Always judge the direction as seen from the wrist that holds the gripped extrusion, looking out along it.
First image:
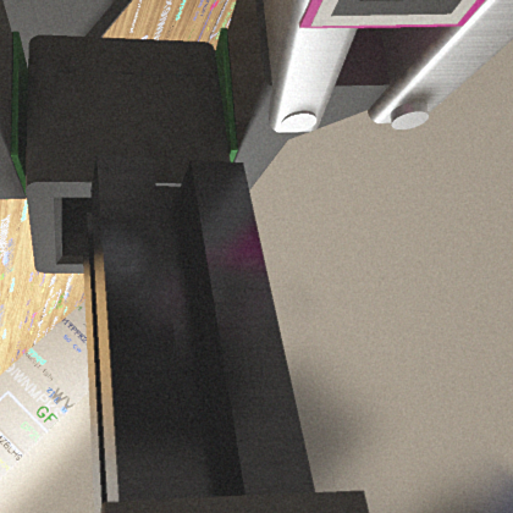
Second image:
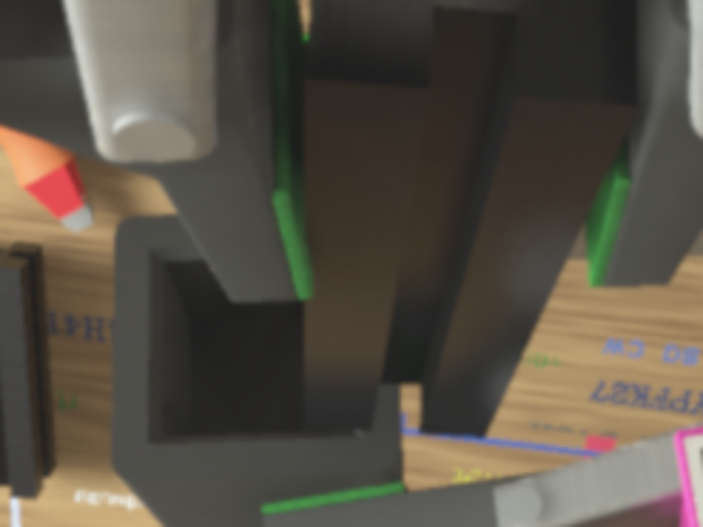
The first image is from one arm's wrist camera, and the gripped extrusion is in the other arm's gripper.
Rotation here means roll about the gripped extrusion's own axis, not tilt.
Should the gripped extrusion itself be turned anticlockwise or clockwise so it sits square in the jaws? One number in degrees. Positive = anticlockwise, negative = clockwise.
+4
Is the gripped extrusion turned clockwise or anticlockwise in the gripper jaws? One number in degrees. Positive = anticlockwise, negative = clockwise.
-4
